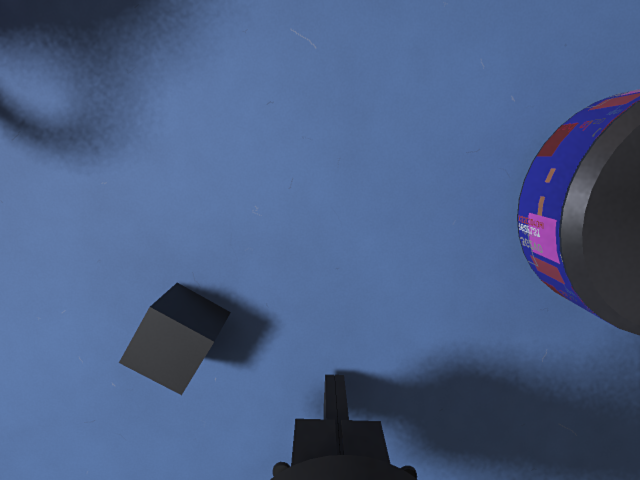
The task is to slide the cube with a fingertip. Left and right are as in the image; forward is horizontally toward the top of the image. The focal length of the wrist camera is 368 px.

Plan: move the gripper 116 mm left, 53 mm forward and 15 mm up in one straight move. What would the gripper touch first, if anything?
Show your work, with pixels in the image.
Path of the gripper's tip: (333, 392) to (20, 291)
Height above the table: 4 mm to 19 mm
After 45 mm, a finger hits the cube at (201, 361).
Answer: The cube

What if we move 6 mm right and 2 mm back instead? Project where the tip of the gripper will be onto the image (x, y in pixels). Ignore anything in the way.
(346, 396)
